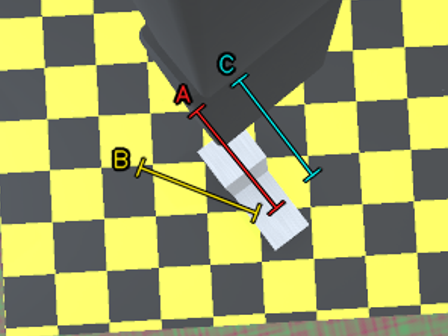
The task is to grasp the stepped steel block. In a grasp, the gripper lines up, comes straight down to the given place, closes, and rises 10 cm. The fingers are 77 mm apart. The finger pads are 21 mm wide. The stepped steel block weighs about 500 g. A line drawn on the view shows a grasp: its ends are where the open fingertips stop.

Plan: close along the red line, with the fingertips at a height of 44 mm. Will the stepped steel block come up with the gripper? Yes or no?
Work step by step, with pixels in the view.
Open fingertips: [196, 111] and [276, 208]
Way in: clear.
The fingers overlap it by 22 mm from their tips.
Width at the pads: 26 mm
Once gripped, the pads press on it head-on.
Weight: about 500 g
Center of mass: [245, 174], 8 mm horizontally from the middle of where it's gripped
The pads can hold that.
Answer: Yes
